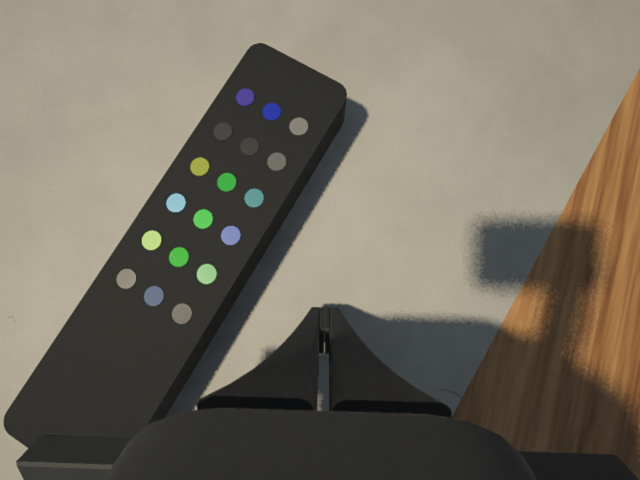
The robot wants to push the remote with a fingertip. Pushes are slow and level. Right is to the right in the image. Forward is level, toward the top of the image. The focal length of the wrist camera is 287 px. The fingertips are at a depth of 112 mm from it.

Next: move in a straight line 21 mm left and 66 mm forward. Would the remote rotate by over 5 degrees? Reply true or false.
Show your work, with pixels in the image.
The push goes from [324, 317] to [275, 155].
In the image, it goes mostly up.
The center of mass is at [196, 249]. Projected to the push's height, it's at [200, 250].
The push's line passes right of the center of mass.
Pushing up, right of the center of mass, turns it counterclockwise.
Answer: true

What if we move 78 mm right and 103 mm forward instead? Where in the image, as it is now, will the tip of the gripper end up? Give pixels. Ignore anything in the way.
[507, 72]
